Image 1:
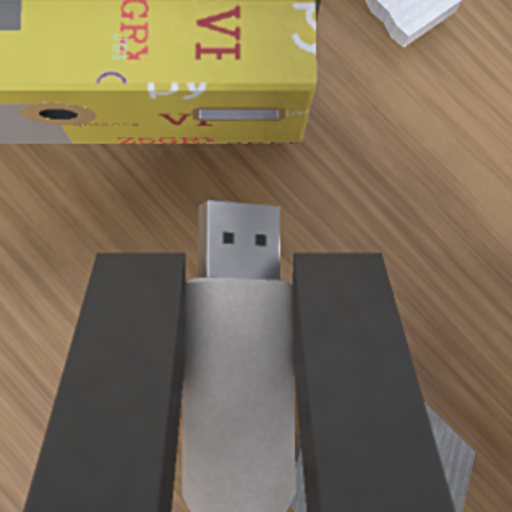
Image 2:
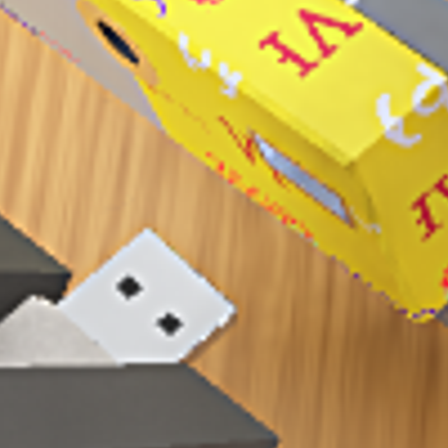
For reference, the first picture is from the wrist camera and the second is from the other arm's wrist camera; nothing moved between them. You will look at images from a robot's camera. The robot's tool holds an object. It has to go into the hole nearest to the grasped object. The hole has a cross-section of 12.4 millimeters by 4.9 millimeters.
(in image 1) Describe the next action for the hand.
Turn the object 21° counterclockwise, as seen from its rear end. Then slide it straight in.

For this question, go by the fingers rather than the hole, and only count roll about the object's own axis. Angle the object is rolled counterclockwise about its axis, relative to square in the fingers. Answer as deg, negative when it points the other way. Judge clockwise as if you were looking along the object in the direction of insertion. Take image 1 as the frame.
-21
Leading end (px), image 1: (239, 205)
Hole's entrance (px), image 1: (238, 114)
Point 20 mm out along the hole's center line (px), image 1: (238, 239)
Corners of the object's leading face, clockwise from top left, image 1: (197, 205), (207, 199), (280, 205), (269, 210)
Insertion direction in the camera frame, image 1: [0.00, -0.98, 0.19]
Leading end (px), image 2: (194, 273)
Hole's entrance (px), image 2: (302, 179)
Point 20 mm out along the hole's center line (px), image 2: (152, 309)
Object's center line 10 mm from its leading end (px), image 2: (117, 341)
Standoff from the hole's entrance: 14.6 mm
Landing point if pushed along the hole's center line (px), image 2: (303, 179)
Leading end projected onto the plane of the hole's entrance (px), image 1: (239, 114)
